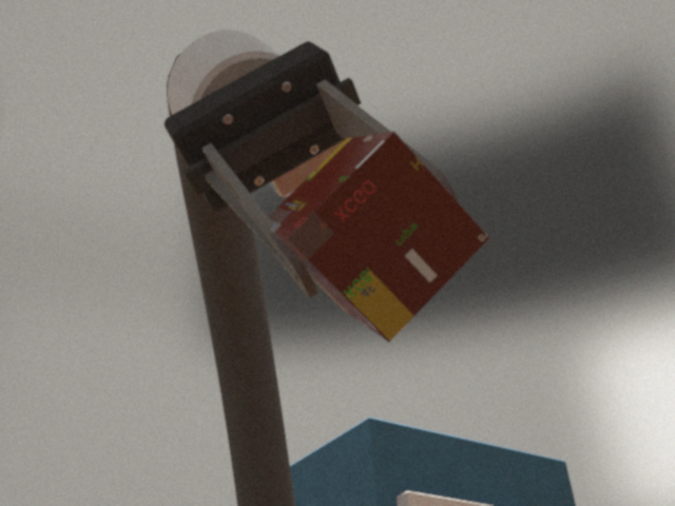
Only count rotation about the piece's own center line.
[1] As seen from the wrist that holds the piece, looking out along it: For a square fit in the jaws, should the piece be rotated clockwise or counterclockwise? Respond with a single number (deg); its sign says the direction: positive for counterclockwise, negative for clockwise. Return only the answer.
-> 15
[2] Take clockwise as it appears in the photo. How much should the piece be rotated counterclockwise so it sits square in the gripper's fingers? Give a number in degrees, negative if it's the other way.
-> -15
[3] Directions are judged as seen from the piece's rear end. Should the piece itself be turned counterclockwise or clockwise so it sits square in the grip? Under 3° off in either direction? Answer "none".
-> counterclockwise
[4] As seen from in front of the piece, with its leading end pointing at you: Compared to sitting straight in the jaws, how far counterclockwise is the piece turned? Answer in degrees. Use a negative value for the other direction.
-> 15
